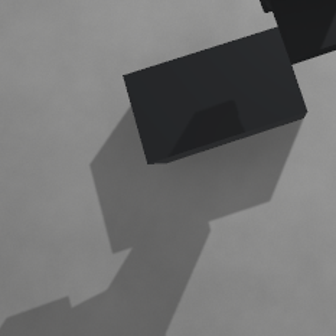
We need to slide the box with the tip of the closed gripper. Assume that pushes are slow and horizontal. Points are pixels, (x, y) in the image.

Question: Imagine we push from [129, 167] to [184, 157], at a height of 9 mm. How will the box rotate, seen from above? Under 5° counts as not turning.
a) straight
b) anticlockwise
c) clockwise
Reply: b
